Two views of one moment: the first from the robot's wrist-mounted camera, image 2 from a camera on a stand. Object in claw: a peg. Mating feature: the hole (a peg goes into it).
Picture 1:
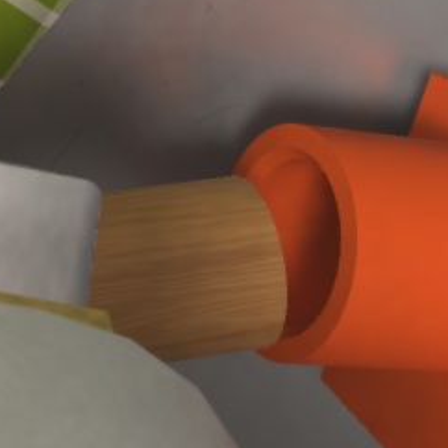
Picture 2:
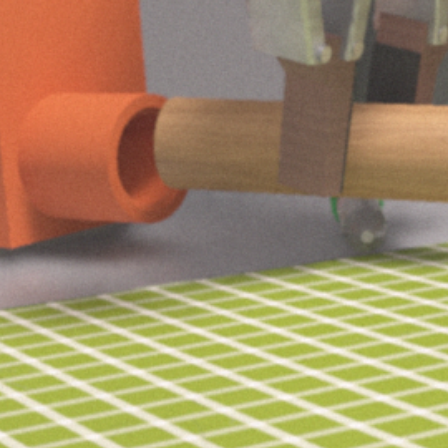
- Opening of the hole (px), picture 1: (280,241)
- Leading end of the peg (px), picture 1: (247,261)
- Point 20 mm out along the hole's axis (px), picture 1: (174,232)
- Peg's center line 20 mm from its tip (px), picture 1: (129,277)
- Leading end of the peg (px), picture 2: (174,143)
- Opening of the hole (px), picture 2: (152,159)
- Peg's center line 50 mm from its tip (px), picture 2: (325,149)
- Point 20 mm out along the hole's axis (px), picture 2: (200,160)
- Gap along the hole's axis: 8 mm
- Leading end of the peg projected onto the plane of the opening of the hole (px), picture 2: (154,142)
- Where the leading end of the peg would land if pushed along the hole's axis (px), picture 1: (292,264)
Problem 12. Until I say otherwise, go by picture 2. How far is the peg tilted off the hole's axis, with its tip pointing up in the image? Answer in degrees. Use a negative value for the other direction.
+1
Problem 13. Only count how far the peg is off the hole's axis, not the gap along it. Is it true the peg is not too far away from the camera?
No
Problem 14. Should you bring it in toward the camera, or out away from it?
In toward the camera
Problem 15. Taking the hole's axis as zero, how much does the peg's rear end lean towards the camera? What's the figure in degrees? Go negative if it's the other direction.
-15
